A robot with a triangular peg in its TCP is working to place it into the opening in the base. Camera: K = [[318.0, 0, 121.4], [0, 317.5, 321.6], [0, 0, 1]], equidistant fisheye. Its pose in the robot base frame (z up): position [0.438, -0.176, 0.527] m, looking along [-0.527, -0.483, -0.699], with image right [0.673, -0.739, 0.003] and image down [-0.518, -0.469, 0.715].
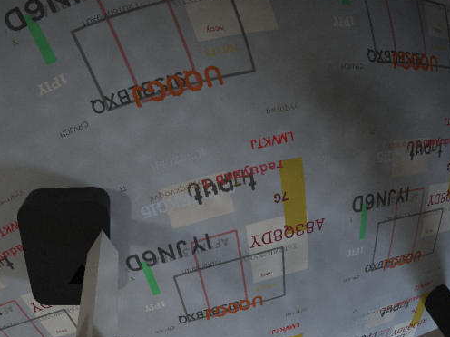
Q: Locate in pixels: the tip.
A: [102, 245]
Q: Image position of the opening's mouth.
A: [82, 277]
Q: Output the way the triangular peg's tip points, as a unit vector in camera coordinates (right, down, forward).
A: [0.00, -0.71, 0.70]
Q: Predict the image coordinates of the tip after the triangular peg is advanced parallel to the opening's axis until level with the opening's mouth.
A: [102, 245]
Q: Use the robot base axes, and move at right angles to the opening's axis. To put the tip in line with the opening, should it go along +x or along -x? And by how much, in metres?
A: -x, 0.030 m
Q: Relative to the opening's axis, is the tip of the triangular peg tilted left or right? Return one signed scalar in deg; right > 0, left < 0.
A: 0
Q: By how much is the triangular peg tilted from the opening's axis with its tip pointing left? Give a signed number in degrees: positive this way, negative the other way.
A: 0
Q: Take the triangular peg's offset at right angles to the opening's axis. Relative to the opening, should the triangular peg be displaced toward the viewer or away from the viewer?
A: Away from the viewer
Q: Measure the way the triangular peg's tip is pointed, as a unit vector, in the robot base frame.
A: [0.00, -0.01, -1.00]
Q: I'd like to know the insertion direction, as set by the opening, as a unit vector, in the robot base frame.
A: [0.00, 0.00, -1.00]
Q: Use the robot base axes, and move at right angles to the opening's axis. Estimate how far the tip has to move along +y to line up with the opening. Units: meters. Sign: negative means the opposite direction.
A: -0.006
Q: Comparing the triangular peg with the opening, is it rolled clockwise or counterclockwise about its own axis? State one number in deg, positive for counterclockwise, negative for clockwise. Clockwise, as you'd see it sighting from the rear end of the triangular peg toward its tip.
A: 1
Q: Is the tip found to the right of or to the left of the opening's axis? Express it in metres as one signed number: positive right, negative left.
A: 0.011
